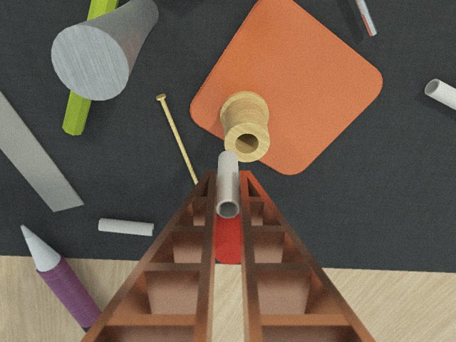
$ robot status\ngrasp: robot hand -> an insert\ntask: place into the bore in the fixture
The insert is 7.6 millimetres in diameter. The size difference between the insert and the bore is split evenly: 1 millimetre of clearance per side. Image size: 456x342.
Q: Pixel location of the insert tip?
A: (228, 159)

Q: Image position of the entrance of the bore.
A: (247, 143)

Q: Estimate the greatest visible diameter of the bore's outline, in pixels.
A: 23

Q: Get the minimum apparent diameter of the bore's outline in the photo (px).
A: 20

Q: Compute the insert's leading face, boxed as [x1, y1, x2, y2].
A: [218, 150, 237, 167]

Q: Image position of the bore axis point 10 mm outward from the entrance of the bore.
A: (248, 157)

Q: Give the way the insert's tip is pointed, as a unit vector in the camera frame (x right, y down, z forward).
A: [0.00, -0.54, 0.84]

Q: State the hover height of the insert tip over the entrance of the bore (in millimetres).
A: 10

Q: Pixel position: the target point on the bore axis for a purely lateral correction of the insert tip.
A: (248, 156)

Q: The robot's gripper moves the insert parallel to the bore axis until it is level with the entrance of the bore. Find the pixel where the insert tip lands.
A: (228, 145)

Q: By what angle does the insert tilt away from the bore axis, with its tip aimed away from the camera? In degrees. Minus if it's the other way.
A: 4

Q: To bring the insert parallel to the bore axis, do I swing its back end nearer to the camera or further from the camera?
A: further
